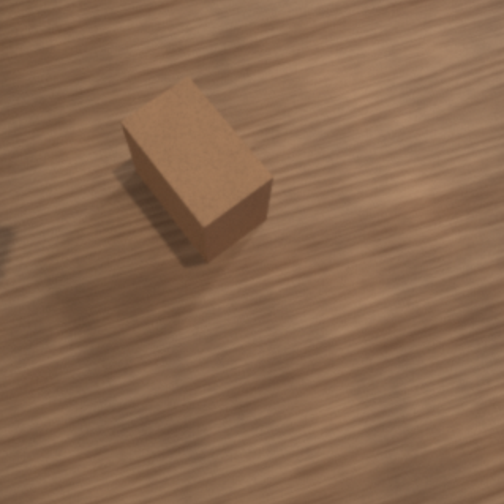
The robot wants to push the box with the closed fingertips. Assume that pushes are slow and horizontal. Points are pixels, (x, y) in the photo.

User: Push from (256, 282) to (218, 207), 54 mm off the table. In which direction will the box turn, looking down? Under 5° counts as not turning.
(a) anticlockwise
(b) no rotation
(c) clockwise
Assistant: b
